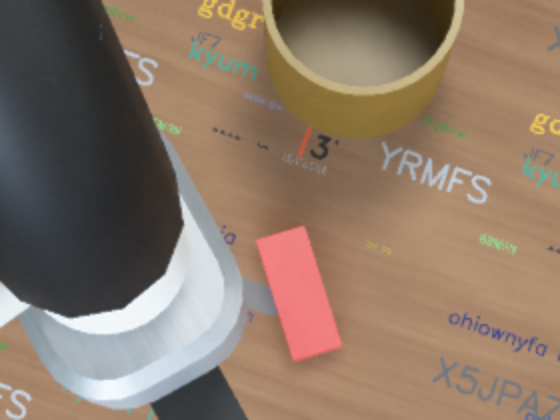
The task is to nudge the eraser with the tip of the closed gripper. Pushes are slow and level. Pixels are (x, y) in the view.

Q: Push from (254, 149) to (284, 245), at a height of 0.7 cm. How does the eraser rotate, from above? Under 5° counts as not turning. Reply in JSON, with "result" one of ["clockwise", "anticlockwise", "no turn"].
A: {"result": "no turn"}
